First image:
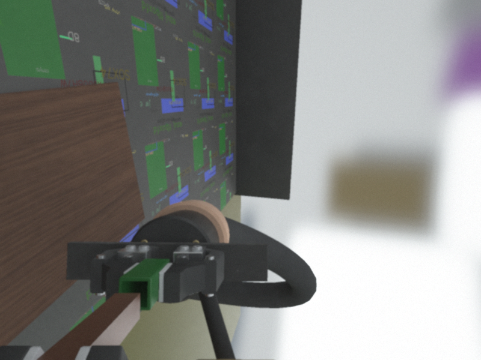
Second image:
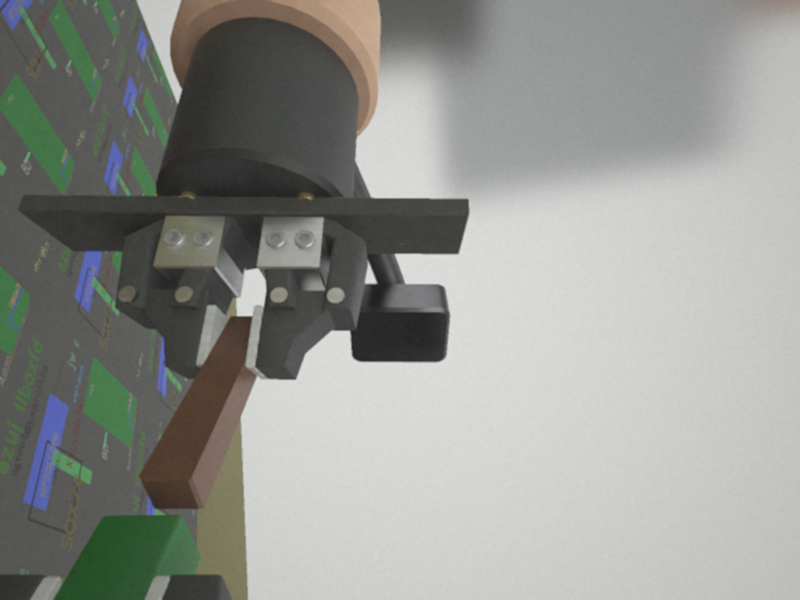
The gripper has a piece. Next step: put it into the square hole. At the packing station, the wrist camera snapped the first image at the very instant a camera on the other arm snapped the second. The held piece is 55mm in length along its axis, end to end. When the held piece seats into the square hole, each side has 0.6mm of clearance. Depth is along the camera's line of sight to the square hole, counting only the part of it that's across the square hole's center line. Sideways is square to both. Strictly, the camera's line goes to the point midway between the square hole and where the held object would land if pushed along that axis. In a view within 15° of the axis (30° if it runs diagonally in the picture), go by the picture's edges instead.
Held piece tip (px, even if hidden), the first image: (128, 305)
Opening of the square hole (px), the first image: (134, 294)
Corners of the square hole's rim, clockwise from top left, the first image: (121, 281), (147, 281), (147, 307), (121, 307)
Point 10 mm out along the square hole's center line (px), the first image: (124, 304)
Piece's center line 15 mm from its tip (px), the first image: (110, 323)
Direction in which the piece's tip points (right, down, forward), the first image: [-0.01, 0.04, 1.00]
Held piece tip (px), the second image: (171, 495)
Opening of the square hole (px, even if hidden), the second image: (154, 536)
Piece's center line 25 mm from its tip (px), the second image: (216, 402)
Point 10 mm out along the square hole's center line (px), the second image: (177, 488)
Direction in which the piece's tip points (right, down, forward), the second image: [0.00, 0.53, -0.85]
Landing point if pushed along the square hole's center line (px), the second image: (153, 531)
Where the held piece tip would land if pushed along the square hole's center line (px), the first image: (135, 297)

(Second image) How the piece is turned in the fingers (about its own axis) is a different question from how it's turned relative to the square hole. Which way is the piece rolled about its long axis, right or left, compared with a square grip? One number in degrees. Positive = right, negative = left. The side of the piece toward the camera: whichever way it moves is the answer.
0.0

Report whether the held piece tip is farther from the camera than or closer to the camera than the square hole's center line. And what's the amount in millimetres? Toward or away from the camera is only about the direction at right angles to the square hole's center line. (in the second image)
2 mm closer

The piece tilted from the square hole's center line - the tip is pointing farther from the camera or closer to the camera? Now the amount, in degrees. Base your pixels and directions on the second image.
0.0°

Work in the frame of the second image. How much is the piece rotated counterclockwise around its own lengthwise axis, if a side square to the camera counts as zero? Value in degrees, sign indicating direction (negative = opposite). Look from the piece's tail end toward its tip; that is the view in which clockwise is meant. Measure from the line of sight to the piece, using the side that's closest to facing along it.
-29.2
